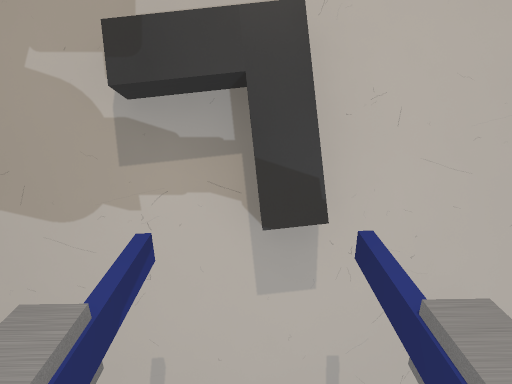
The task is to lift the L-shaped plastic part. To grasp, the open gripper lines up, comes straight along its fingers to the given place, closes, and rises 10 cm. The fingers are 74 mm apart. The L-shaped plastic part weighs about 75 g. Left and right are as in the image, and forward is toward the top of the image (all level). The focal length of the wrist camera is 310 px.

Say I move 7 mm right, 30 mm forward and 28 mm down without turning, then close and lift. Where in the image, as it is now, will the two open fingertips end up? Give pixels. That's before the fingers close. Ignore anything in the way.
(190, 169) and (351, 167)

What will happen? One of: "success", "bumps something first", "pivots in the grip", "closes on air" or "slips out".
success
